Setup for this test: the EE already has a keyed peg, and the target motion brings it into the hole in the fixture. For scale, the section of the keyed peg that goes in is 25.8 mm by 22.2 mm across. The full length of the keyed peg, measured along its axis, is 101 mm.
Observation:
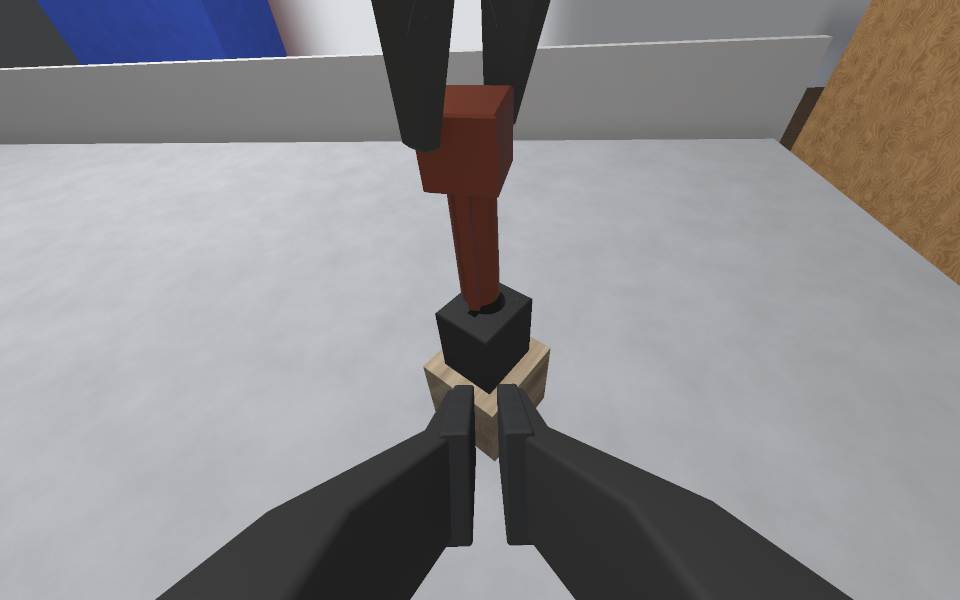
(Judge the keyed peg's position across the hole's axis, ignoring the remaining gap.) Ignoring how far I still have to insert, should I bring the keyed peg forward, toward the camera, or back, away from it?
I should bring it back.

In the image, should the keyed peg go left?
No

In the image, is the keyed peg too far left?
Yes

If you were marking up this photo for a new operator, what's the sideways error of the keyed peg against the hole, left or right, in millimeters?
Left, 3.5 mm

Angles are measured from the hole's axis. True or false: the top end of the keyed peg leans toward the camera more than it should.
True

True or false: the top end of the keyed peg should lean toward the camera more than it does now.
False

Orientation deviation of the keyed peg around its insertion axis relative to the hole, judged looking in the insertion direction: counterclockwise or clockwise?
counterclockwise

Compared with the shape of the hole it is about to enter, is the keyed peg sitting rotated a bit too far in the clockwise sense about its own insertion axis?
No
